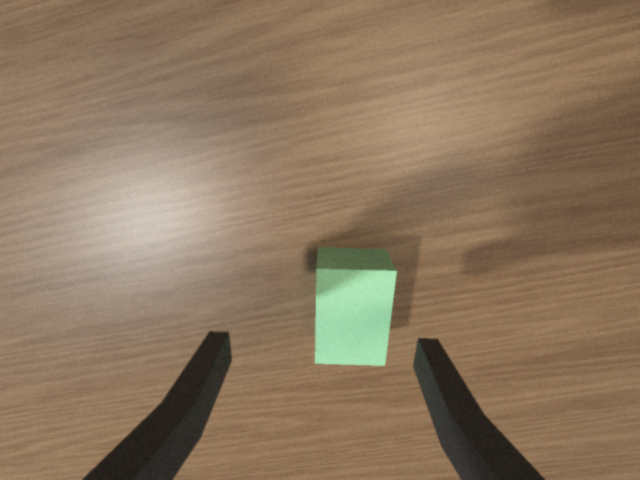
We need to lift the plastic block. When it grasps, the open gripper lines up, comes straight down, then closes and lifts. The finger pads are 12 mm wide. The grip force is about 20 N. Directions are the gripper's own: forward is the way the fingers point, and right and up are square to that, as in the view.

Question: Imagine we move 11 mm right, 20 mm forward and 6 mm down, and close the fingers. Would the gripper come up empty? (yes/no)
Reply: yes

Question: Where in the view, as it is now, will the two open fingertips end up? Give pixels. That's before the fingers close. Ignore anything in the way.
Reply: (273, 326) and (427, 331)
